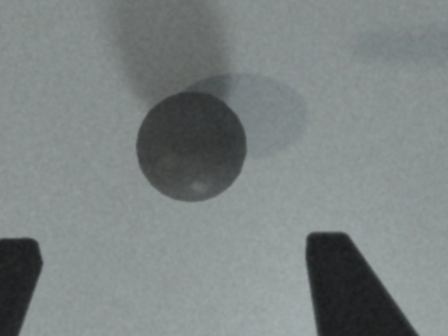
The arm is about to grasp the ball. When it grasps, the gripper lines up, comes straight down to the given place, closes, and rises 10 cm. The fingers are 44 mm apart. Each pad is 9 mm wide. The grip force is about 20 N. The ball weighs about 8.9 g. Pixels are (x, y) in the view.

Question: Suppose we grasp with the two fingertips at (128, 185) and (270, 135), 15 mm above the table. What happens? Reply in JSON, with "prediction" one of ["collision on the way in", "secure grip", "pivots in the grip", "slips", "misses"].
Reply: {"prediction": "secure grip"}
